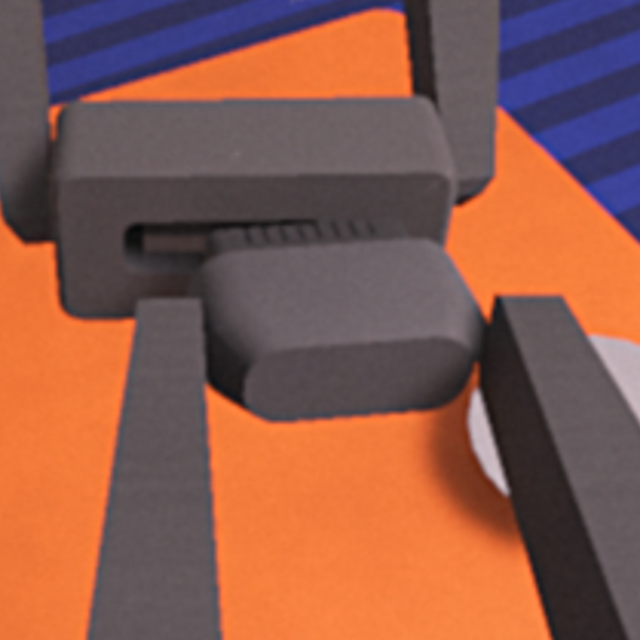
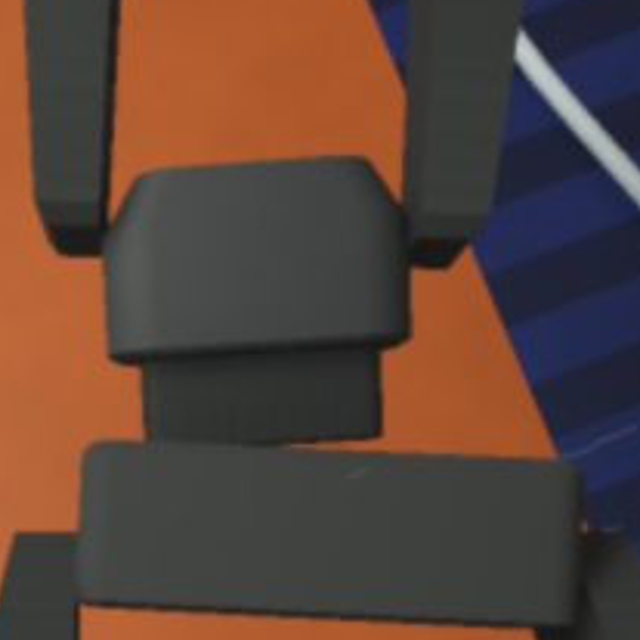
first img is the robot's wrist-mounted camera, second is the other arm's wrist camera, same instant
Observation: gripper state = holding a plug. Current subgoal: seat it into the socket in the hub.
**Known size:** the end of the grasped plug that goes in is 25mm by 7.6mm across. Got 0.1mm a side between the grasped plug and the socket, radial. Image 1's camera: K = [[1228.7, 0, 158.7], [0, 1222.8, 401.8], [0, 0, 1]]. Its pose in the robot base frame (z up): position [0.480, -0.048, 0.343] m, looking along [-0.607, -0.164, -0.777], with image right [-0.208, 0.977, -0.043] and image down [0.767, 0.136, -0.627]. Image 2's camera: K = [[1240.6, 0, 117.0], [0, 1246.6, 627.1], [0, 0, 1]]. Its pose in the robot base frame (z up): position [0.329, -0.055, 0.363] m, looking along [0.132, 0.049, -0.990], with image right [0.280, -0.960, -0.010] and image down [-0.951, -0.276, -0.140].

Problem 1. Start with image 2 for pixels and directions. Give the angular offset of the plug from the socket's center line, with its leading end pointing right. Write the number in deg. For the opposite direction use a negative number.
5

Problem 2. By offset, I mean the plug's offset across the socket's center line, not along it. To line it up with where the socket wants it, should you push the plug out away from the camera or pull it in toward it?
Push out

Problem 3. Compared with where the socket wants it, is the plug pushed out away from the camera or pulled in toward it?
Pulled in

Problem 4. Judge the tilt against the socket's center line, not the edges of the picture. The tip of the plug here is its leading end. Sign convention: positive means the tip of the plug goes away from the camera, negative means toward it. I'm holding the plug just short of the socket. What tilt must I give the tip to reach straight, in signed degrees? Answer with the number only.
-7

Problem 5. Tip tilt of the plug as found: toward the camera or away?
As found, the tip is tilted 7° away from the camera.

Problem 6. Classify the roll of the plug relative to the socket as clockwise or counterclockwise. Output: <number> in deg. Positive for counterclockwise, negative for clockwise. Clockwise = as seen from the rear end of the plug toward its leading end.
0
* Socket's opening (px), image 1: (224, 246)
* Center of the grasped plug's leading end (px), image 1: (303, 250)
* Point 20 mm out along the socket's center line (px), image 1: (233, 352)
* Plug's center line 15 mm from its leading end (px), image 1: (331, 315)
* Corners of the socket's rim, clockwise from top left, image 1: (122, 222), (327, 219), (322, 270), (123, 273)
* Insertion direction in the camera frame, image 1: [-0.01, -0.69, 0.72]
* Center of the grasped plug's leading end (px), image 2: (262, 445)
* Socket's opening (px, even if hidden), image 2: (353, 466)
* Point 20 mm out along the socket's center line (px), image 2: (362, 278)
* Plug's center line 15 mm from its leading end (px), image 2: (256, 300)
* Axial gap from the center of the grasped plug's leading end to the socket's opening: 1.7 mm
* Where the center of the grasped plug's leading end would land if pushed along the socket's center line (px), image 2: (261, 461)
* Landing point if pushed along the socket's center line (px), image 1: (302, 241)

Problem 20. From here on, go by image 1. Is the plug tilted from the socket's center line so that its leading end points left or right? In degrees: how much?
Left, 7°

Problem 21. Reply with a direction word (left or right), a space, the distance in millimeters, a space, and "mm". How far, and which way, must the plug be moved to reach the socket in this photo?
left 9.8 mm

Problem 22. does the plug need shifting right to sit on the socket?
no

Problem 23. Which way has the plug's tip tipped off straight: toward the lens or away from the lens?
Away from the lens, by 6°.

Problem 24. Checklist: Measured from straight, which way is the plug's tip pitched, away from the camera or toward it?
The tip is pitched 6° away from the camera.
